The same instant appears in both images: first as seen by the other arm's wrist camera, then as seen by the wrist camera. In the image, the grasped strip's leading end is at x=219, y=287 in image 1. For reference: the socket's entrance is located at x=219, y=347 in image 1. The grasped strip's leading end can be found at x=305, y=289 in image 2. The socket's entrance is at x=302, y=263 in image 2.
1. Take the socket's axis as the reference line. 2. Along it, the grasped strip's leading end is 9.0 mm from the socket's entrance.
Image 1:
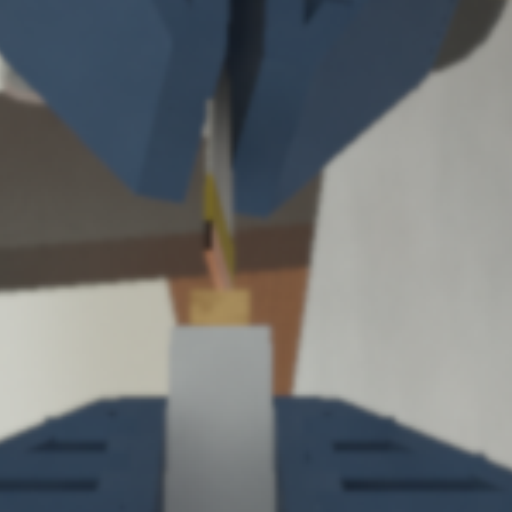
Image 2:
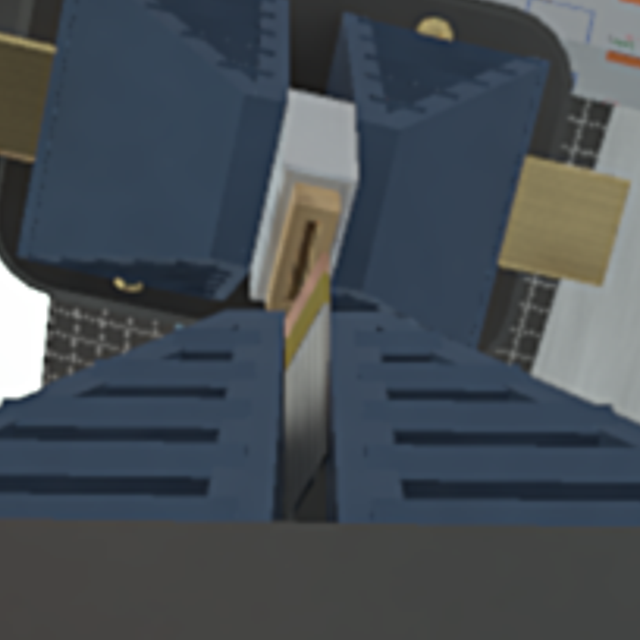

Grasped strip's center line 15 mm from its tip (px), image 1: x=219, y=173
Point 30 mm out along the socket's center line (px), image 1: x=219, y=115
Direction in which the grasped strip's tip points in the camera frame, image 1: [0.00, 0.78, -0.63]
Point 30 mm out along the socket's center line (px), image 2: x=299, y=428
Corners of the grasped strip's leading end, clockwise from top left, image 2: x=323, y=251, x=329, y=254, x=289, y=326, x=283, y=324
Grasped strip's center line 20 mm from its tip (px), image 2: x=304, y=402
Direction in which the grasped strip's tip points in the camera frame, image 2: [0.01, -0.54, 0.84]
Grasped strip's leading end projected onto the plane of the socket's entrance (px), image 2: x=306, y=246
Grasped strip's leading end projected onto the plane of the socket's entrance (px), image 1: x=219, y=363
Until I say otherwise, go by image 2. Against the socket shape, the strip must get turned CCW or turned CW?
CCW
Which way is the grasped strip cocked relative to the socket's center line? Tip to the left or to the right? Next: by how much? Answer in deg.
0 deg
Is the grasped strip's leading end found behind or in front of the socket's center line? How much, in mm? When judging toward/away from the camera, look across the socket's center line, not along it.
1.8 mm in front
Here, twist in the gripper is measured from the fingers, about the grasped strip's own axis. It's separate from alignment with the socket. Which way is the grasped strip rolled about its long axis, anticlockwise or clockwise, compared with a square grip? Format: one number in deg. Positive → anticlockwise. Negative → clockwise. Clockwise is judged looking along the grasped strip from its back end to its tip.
-25
